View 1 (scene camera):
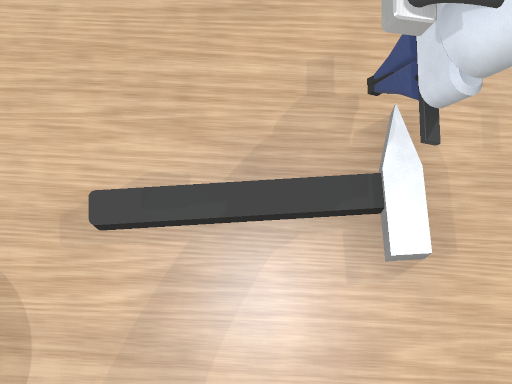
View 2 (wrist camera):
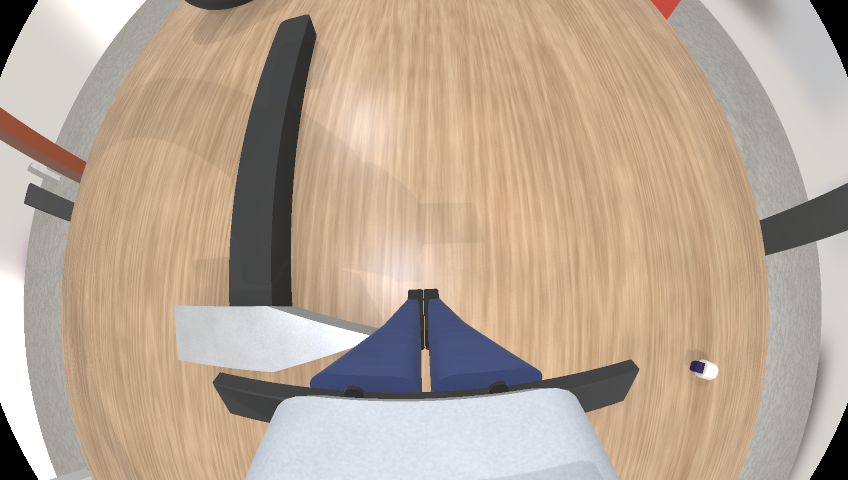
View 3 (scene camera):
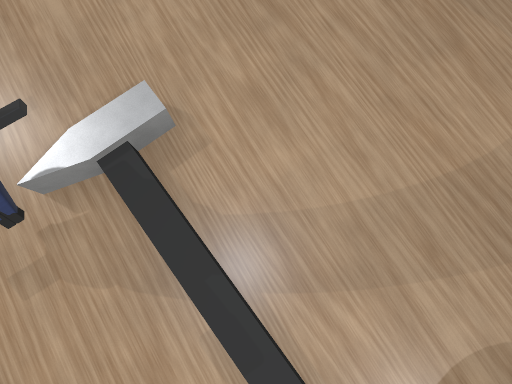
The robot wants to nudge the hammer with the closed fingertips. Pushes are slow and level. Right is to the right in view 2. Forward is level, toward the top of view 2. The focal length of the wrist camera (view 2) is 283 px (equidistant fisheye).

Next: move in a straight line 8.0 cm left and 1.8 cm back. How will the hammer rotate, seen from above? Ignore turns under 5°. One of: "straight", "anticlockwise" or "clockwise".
clockwise
